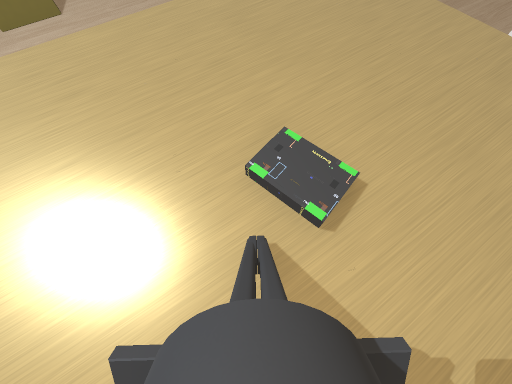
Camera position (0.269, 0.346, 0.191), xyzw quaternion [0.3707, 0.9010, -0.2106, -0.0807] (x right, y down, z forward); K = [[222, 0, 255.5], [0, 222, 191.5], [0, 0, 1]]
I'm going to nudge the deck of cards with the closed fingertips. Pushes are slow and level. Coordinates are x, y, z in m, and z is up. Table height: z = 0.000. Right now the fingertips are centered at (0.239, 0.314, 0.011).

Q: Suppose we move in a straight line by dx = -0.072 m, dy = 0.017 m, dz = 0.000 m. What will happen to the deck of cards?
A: It slides, and turns counterclockwise by about 30° (seen from above).
